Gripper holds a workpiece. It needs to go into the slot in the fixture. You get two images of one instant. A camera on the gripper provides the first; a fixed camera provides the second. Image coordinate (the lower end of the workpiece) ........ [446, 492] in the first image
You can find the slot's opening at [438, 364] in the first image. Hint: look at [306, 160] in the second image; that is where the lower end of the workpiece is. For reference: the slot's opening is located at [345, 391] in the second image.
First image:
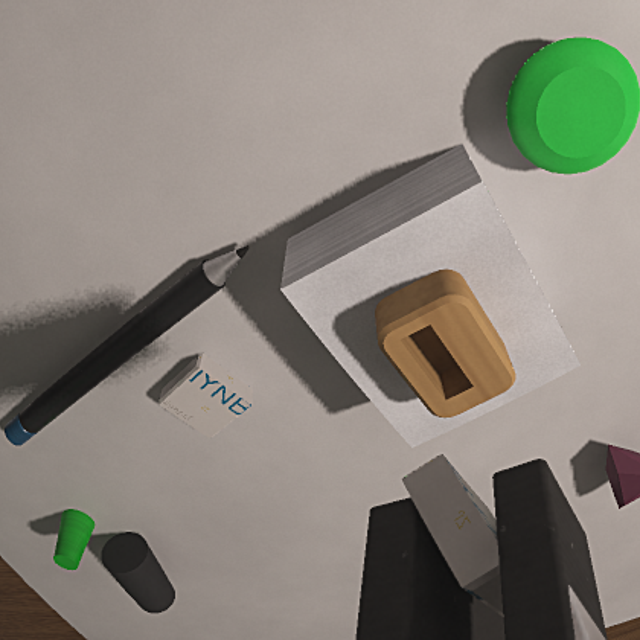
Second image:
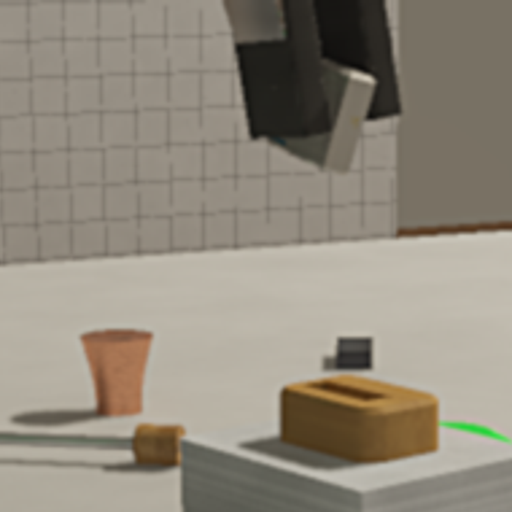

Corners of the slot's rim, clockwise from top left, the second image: [300, 385], [326, 380], [392, 396], [365, 401]
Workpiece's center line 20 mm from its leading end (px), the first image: [496, 573]
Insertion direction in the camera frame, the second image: [0.01, 0.95, 0.32]
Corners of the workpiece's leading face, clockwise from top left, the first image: [406, 475], [437, 455], [481, 505], [453, 522]
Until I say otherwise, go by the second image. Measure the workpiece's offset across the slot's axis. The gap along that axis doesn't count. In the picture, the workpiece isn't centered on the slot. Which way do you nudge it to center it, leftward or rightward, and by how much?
Rightward, 10 mm
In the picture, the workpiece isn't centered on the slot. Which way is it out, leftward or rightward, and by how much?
Leftward, 10 mm
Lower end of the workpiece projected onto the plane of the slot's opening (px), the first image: [412, 319]
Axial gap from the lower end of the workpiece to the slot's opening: 58 mm
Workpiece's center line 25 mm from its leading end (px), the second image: [334, 65]
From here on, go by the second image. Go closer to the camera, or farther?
Closer.
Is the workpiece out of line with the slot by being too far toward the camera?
No
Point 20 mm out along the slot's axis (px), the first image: [449, 413]
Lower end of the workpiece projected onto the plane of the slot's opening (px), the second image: [308, 380]
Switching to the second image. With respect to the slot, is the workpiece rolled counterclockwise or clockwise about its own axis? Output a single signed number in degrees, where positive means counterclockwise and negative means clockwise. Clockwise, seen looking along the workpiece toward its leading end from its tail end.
-3
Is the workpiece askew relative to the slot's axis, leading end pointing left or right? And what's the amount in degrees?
Left, 17°
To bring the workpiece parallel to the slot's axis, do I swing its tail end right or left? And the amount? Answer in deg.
Left, 17°
